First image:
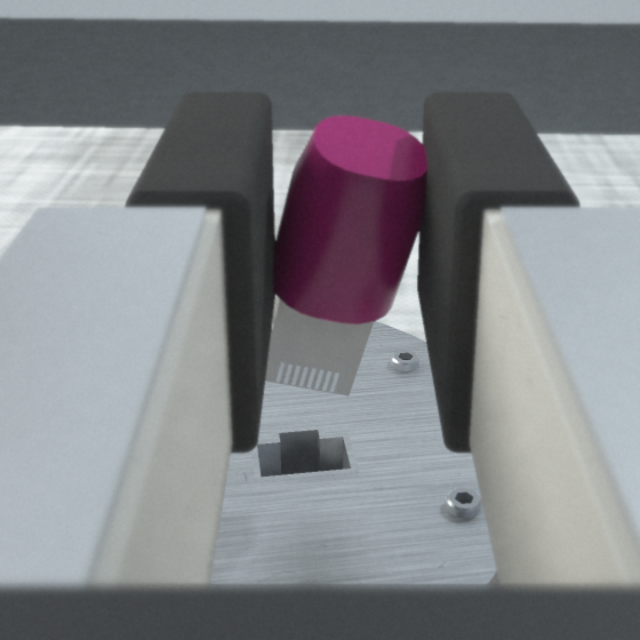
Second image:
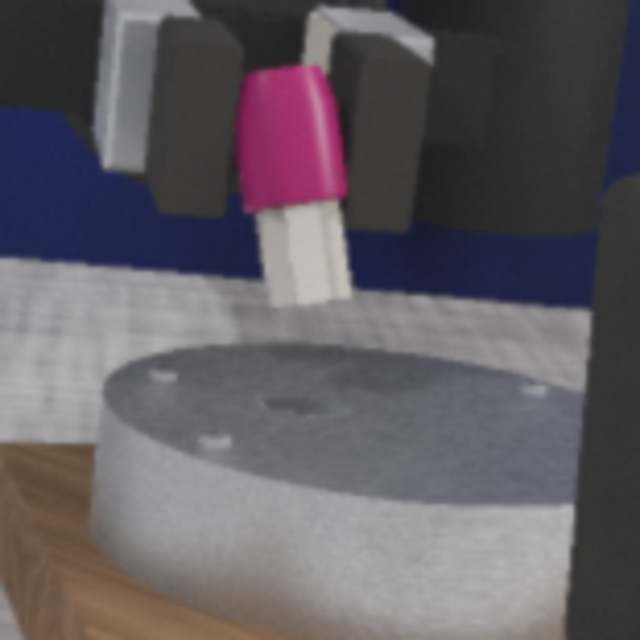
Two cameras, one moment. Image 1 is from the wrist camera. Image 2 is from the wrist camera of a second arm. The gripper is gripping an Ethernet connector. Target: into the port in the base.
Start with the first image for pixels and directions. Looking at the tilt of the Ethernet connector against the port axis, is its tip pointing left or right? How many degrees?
Left, 12.4 degrees

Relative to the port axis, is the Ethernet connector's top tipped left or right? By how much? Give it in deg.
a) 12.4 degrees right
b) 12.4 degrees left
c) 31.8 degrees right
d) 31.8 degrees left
a

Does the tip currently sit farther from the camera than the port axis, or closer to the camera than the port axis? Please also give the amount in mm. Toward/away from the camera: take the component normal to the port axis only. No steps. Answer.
Closer, 2.5 mm

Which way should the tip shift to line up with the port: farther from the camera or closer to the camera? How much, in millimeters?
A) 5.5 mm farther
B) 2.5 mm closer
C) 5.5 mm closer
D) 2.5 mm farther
D

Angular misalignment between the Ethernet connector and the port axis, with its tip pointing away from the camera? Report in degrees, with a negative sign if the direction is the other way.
+13.5

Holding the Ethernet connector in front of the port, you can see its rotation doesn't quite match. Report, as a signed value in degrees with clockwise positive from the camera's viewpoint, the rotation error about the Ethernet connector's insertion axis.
+8.4 degrees

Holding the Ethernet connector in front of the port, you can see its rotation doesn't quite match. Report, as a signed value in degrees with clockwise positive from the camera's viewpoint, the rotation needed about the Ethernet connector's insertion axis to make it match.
-8.4 degrees
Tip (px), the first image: (305, 370)
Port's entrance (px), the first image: (303, 456)
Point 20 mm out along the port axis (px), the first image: (301, 329)
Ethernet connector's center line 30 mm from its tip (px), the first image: (360, 183)
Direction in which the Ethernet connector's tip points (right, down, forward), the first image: [-0.22, 0.80, 0.56]
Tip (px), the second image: (310, 303)
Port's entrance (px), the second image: (303, 405)
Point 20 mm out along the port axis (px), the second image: (319, 276)
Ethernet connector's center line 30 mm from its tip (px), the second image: (282, 105)
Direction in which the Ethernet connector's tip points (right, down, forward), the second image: [0.14, 0.99, 0.07]
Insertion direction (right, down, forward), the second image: [-0.09, 0.96, 0.28]
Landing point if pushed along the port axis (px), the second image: (298, 400)
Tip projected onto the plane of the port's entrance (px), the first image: (306, 467)

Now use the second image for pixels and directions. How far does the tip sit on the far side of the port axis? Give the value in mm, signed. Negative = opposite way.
+2.3

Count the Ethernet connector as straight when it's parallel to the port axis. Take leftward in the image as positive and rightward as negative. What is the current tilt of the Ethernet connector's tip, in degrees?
-14.8°

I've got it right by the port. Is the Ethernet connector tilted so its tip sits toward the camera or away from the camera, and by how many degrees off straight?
Tip toward the camera, 10.9°

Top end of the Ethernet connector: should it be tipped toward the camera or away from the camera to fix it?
toward
